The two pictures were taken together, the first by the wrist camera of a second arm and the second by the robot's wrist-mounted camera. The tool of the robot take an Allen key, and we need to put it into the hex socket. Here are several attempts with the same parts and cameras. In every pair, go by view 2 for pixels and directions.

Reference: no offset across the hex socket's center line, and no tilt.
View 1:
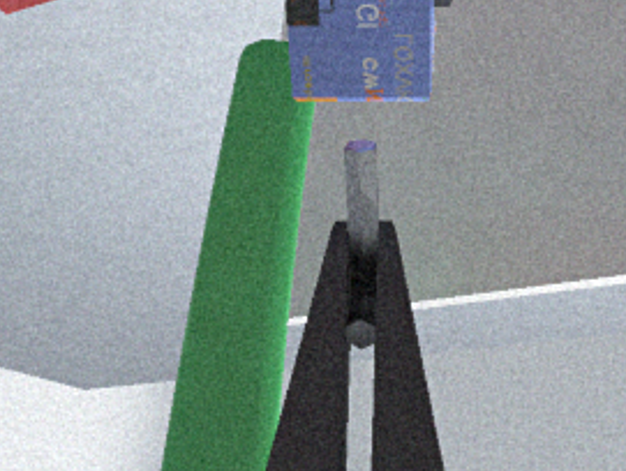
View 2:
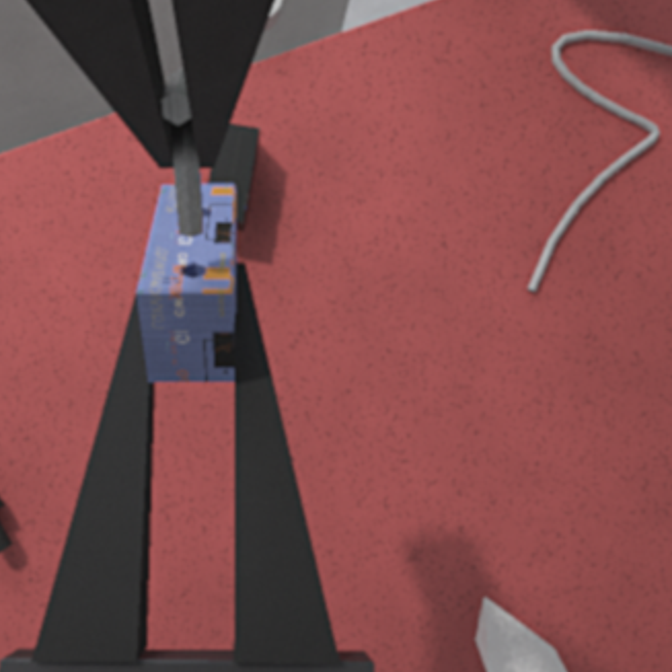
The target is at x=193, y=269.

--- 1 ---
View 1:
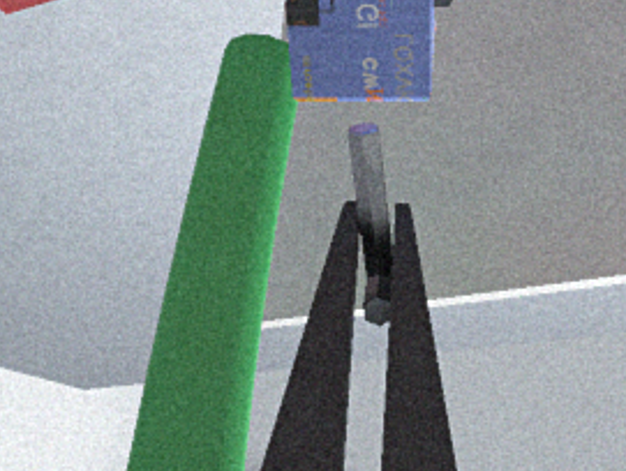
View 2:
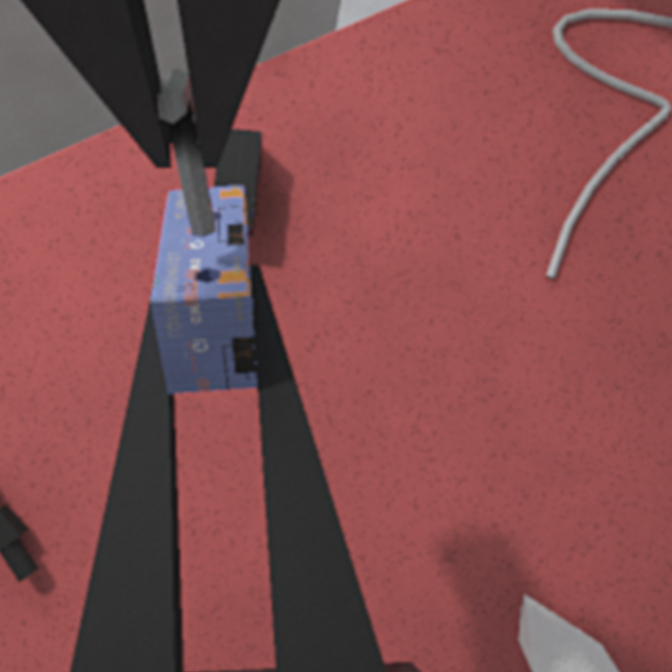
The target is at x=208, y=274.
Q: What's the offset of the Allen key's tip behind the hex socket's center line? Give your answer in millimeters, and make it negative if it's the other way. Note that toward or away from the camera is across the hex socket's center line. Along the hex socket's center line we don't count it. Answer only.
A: +5.3
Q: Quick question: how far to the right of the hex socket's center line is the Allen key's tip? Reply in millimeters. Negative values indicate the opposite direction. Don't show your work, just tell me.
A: +0.4
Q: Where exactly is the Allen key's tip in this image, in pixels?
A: x=204, y=231
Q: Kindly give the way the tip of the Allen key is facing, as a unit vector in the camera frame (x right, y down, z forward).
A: [0.15, 0.79, 0.59]

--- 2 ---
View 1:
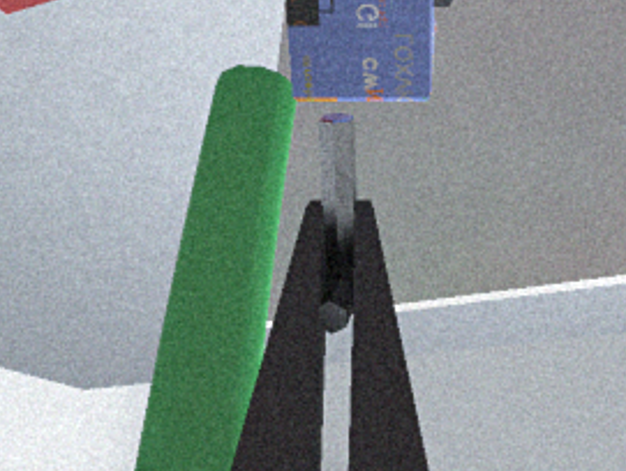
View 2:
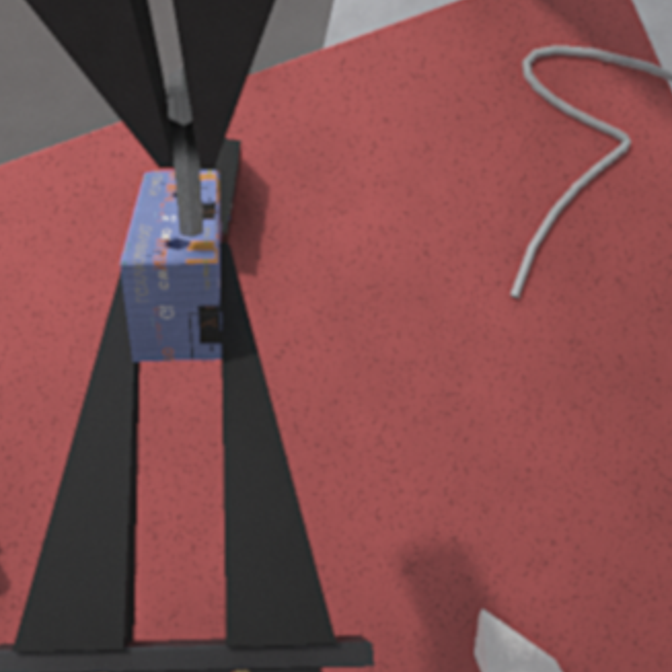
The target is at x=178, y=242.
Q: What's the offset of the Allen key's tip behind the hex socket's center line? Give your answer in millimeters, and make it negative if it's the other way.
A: -3.9
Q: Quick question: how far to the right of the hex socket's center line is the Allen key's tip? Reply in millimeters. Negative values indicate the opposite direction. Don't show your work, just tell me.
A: +3.9
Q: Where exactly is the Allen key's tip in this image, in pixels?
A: x=191, y=231
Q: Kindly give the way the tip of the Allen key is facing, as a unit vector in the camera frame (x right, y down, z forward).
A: [0.02, 0.78, 0.62]

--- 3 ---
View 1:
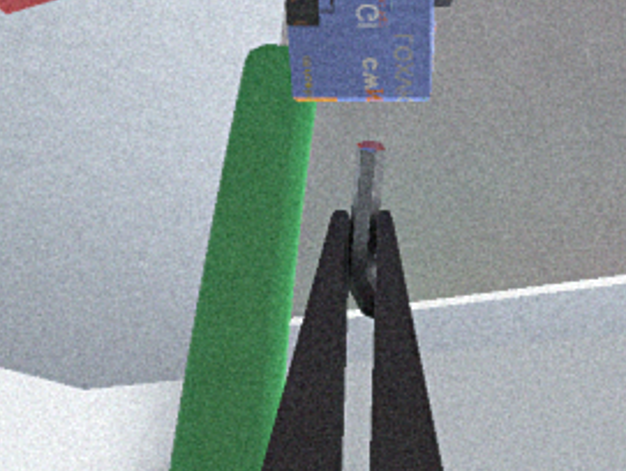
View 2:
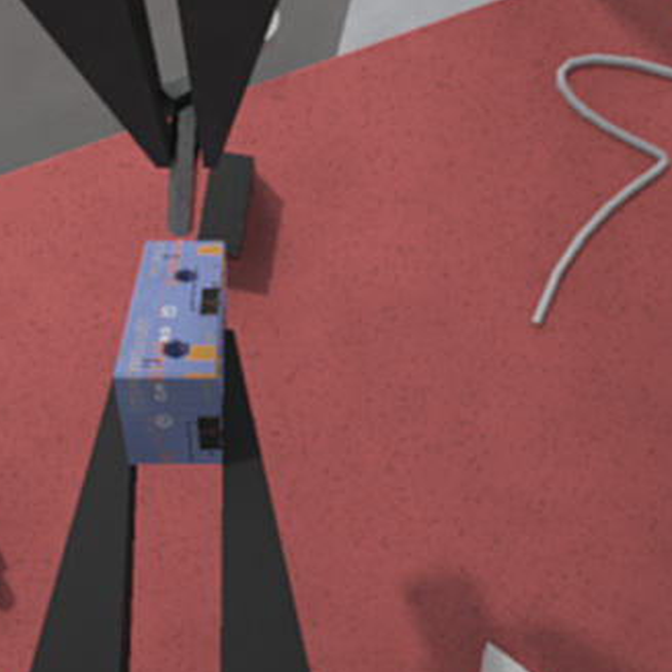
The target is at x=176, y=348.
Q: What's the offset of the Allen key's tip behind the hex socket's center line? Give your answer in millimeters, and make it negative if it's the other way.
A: +24.3
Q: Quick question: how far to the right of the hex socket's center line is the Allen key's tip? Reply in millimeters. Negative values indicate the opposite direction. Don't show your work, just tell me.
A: +3.5
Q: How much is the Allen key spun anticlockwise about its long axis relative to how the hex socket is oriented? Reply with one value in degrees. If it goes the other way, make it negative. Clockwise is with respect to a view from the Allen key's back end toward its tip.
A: -23
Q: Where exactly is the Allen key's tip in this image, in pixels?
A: x=179, y=231
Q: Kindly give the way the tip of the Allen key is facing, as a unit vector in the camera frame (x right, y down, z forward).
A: [-0.10, 0.78, 0.62]

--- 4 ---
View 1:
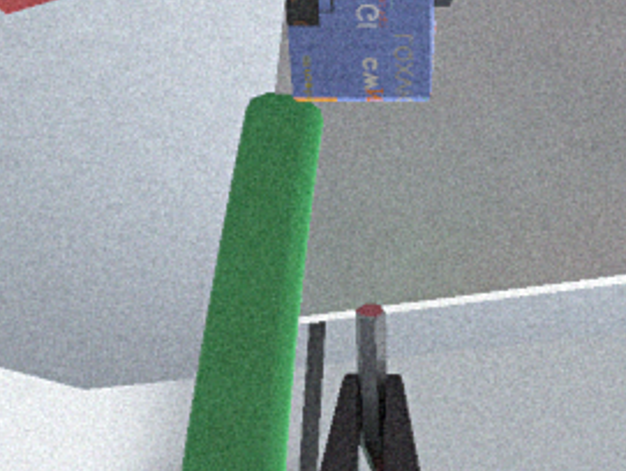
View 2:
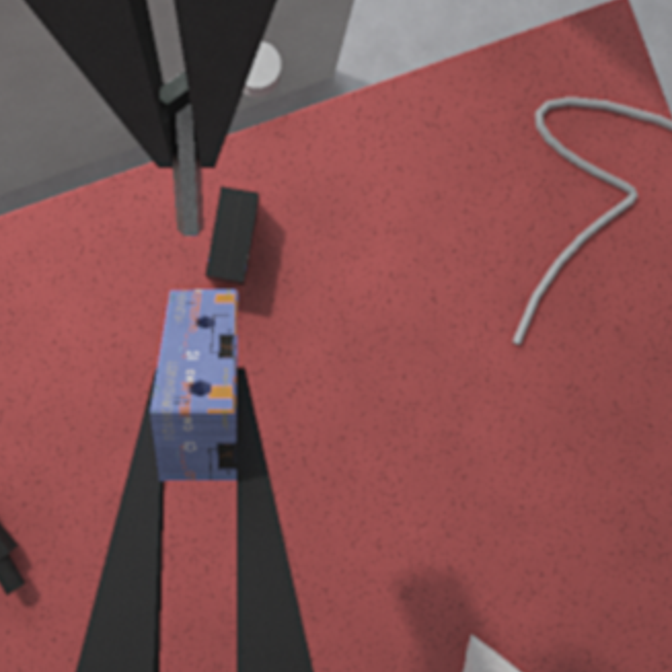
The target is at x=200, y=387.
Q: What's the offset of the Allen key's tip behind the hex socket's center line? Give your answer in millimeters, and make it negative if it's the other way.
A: +3.8
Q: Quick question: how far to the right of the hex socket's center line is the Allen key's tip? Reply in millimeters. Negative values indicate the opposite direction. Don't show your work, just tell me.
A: +0.2
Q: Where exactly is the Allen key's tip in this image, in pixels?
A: x=190, y=230
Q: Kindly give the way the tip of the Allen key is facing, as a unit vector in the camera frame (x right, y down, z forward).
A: [0.01, 0.76, 0.65]

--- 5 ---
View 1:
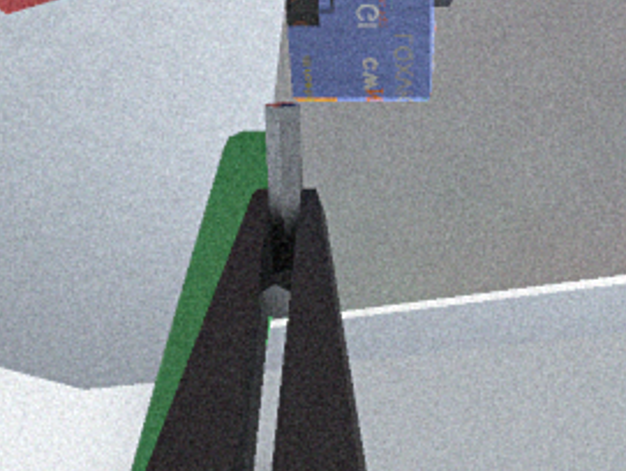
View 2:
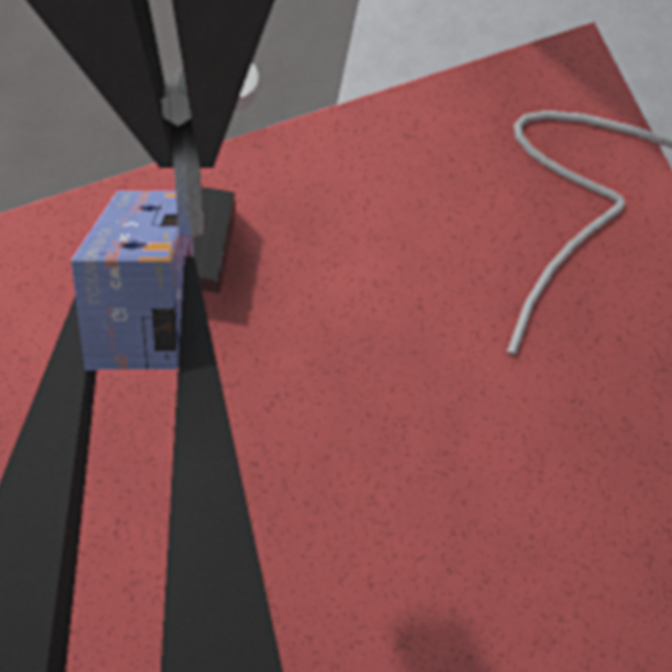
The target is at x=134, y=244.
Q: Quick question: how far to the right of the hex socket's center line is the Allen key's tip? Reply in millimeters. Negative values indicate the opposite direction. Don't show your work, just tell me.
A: +15.8
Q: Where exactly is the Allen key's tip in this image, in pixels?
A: x=191, y=231
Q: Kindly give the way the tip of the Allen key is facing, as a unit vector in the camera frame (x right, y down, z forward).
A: [0.02, 0.78, 0.62]
